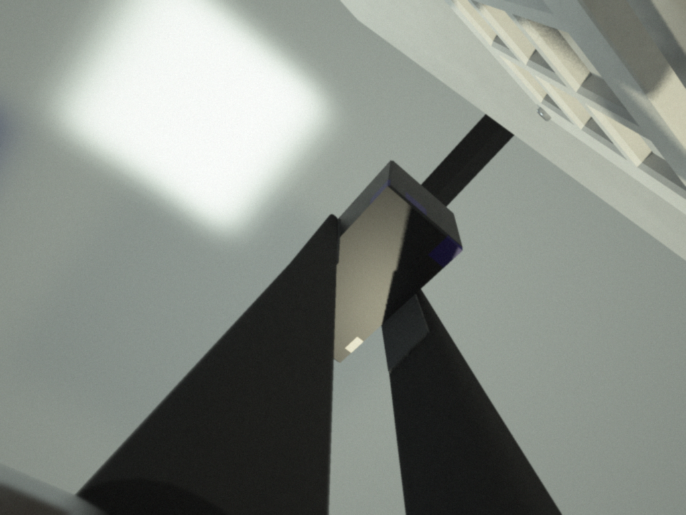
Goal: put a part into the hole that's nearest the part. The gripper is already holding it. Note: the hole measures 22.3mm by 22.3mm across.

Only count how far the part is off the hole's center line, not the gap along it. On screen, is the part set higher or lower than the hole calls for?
higher

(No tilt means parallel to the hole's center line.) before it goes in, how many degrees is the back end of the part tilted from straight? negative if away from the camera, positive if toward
-2°

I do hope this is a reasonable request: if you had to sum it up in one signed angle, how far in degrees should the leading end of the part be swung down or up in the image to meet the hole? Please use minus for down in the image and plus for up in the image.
-2°

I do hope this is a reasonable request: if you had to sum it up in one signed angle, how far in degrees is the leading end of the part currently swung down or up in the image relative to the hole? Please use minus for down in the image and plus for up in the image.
+2°
